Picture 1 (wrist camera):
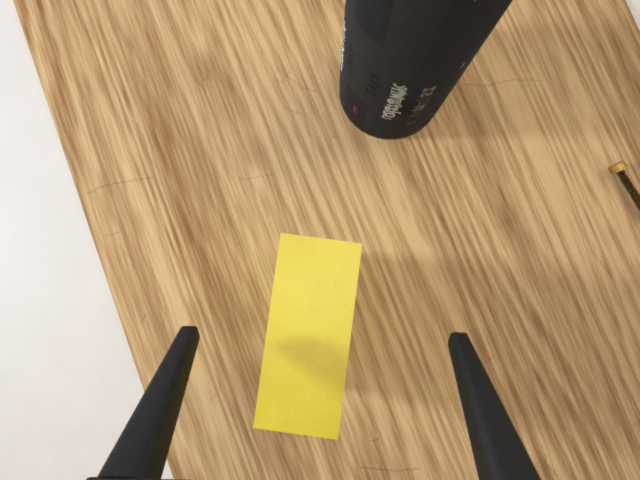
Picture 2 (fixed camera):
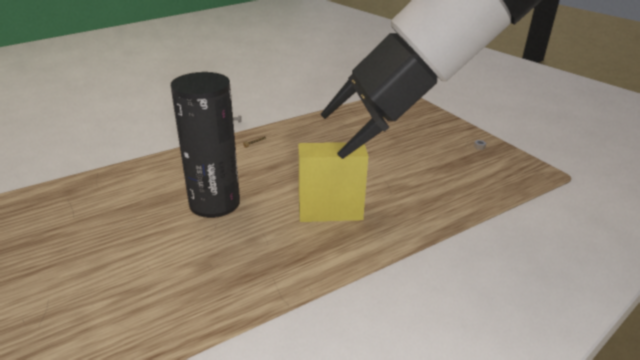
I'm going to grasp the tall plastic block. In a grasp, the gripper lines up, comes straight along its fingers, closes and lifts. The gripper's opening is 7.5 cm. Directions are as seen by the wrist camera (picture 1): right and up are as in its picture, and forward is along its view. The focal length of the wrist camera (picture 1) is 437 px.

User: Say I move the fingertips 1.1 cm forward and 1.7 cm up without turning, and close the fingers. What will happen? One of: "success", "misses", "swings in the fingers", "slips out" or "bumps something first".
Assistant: misses

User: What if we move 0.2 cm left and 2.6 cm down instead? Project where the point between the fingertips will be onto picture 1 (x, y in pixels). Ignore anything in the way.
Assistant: (318, 421)

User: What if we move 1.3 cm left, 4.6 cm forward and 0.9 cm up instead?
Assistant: (289, 289)
